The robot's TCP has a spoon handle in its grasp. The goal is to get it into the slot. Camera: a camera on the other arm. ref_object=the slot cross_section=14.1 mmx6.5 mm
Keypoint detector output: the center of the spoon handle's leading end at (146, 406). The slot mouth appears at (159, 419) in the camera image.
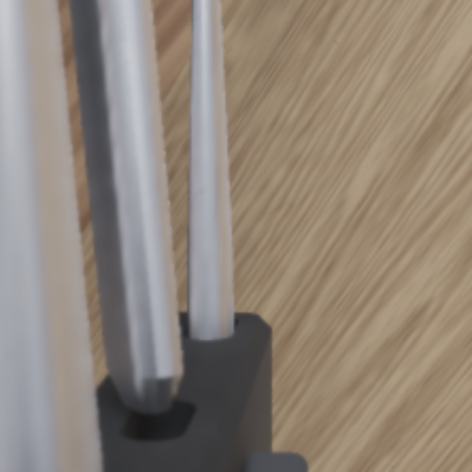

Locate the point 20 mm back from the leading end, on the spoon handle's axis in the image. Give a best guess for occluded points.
(128, 209)
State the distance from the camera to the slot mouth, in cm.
12.0 cm
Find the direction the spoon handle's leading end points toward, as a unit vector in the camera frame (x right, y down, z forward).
[0.06, 0.97, 0.25]
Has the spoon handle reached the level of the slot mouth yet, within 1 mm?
Yes
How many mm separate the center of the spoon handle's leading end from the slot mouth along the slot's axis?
0.6 mm
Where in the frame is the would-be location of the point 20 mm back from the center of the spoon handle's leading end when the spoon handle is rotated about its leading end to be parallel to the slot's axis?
(140, 210)
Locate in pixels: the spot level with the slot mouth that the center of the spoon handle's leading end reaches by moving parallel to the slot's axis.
(147, 412)
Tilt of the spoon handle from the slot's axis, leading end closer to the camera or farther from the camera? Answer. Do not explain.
Closer
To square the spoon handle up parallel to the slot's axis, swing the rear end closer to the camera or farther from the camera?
Closer
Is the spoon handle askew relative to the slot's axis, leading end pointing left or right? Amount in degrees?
3 deg right
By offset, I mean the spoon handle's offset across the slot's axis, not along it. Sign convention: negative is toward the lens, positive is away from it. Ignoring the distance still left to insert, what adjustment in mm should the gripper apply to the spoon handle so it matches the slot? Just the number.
-2.8
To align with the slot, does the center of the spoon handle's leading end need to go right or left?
Right
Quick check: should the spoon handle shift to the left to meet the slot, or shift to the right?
It should shift to the right.
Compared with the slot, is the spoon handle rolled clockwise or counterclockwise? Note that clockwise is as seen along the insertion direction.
Counterclockwise
